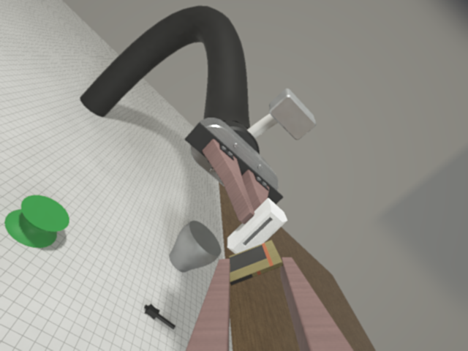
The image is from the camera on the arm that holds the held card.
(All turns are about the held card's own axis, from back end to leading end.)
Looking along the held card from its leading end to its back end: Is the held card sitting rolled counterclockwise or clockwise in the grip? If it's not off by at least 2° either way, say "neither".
clockwise
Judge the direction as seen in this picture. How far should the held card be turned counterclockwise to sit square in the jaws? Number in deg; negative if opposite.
-20
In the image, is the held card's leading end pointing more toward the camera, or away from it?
away
